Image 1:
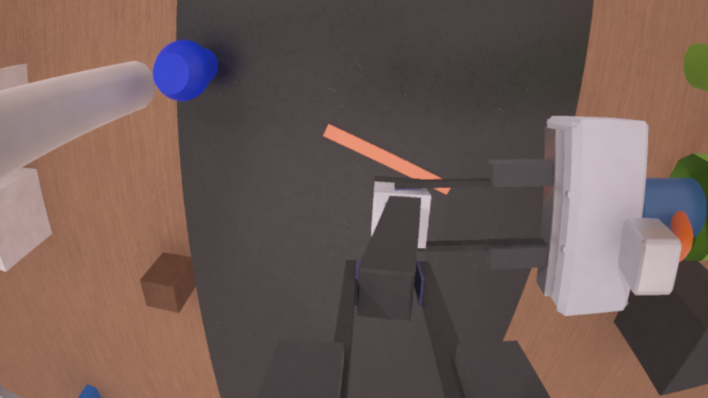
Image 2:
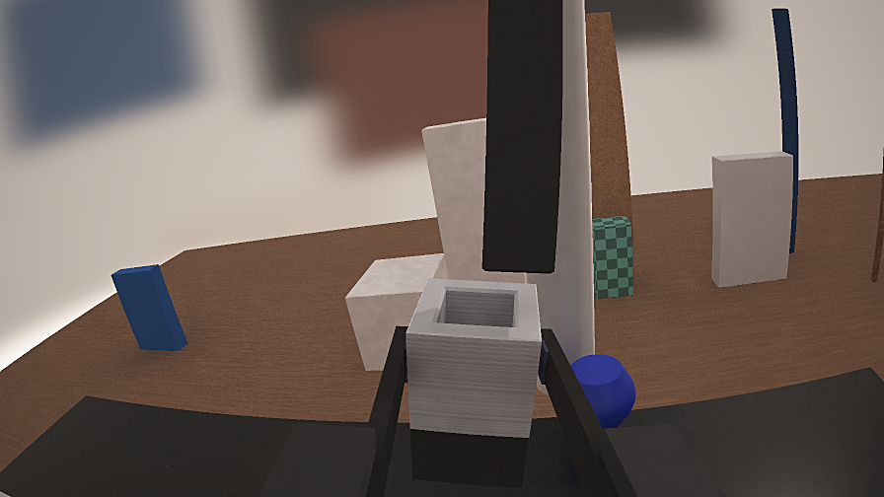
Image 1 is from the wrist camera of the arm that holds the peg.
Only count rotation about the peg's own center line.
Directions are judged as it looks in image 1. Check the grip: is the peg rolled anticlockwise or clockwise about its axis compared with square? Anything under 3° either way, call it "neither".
neither

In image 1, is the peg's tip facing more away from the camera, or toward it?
Away
